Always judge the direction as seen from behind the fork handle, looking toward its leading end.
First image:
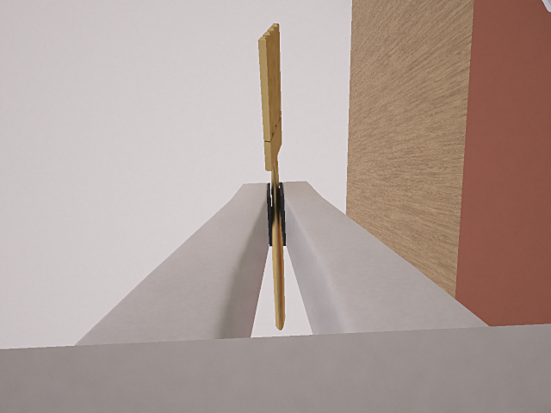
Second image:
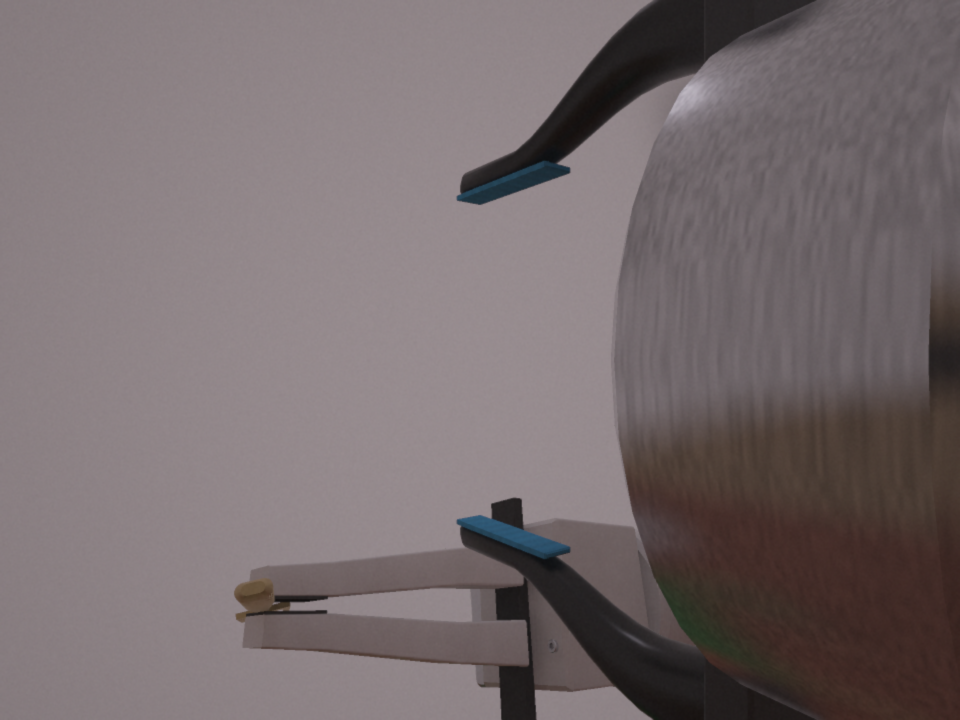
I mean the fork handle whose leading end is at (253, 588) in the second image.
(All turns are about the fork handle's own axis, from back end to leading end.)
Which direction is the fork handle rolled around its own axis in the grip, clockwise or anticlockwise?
clockwise

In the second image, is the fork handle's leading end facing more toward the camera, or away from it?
toward
